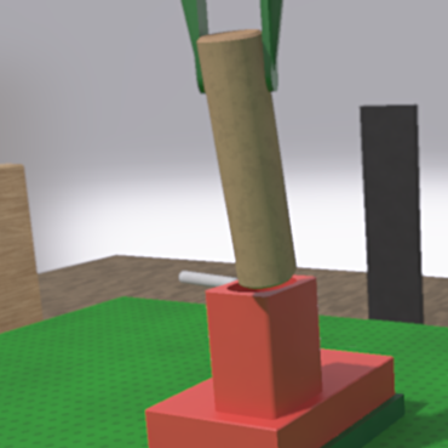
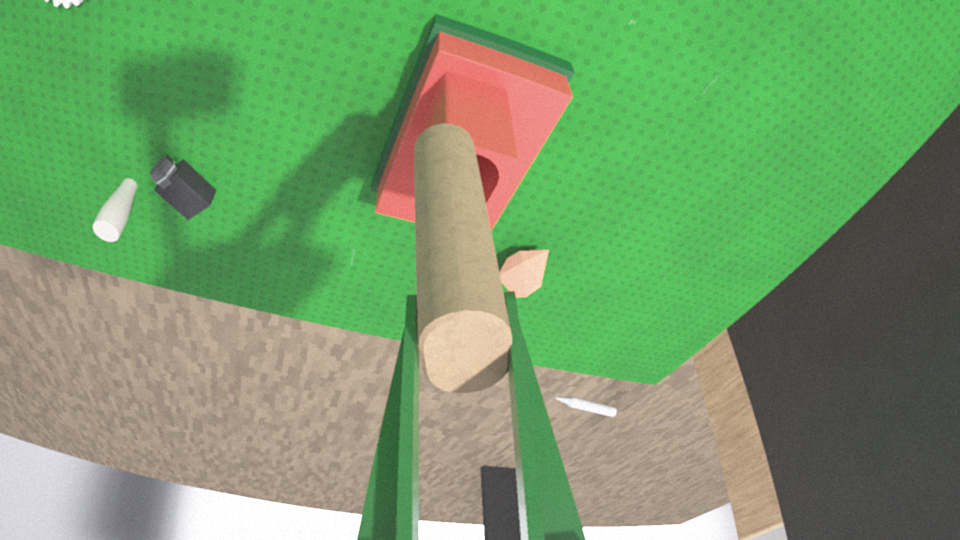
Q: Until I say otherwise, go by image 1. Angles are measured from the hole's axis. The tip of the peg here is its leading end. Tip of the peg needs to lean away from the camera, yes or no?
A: No
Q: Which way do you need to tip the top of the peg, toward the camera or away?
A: away
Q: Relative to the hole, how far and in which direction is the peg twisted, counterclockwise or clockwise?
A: It's twisted 23° counterclockwise.
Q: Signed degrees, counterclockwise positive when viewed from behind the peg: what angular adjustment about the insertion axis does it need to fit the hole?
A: -23
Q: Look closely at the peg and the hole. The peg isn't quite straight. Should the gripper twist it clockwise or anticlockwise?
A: clockwise
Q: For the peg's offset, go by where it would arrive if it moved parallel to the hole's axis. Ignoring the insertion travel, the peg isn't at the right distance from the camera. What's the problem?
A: It's too close to the camera.
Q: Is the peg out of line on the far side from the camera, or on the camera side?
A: On the camera side, 21.7 mm.
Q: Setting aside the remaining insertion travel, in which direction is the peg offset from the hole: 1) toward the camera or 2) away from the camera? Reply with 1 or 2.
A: 1
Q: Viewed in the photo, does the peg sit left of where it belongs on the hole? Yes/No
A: No
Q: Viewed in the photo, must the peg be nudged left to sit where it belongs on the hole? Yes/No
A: Yes
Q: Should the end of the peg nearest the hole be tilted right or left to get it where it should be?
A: left
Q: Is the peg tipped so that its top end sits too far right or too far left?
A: left
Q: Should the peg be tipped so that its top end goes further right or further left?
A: right
